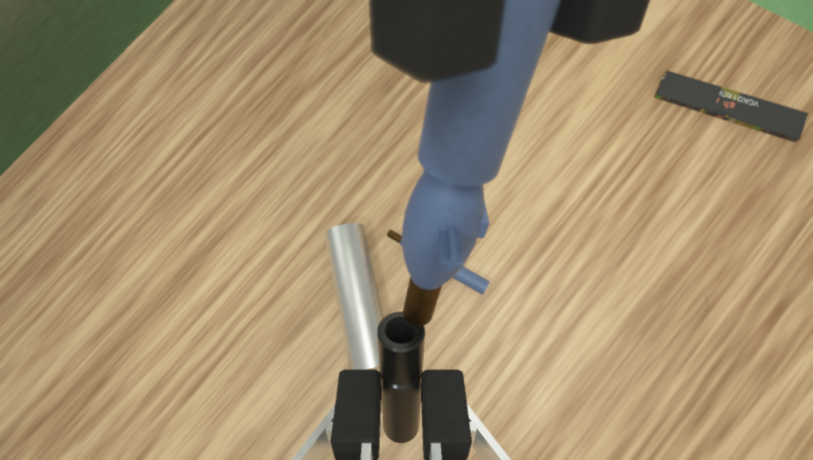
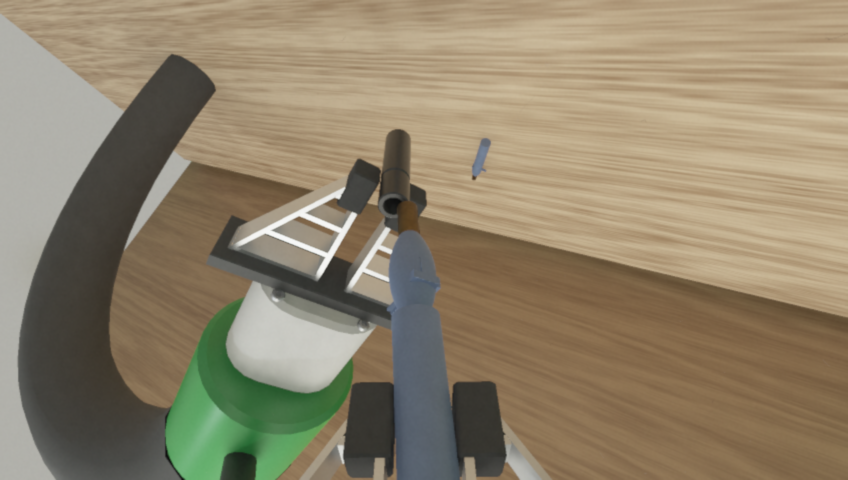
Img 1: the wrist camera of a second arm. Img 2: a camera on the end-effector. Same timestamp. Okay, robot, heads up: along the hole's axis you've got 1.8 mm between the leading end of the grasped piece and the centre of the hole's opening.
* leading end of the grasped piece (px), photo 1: [417, 313]
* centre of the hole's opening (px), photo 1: [401, 329]
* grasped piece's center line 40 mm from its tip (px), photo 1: [462, 145]
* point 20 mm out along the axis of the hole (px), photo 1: [401, 258]
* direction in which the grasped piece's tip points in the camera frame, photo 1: [-0.12, 0.71, 0.69]
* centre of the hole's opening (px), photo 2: [393, 206]
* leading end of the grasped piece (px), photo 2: [407, 208]
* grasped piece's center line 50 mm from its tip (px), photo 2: [419, 367]
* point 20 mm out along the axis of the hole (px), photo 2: [390, 251]
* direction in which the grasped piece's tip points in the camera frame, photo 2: [-0.07, -0.72, 0.69]
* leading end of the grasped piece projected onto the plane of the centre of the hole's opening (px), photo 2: [407, 204]
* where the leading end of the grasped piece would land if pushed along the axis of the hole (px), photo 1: [417, 319]
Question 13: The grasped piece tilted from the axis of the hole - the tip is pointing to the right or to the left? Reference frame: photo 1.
left
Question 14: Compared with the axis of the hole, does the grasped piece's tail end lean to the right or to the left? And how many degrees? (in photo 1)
right, 7°
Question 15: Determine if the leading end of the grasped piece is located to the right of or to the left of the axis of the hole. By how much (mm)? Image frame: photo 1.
right, 3 mm
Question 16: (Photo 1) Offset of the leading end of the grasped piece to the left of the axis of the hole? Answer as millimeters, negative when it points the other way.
-3
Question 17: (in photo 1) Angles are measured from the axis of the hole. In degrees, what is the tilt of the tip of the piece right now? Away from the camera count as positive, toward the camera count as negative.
+4°
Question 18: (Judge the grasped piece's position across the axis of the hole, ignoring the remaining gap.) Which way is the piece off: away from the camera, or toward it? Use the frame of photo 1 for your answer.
away
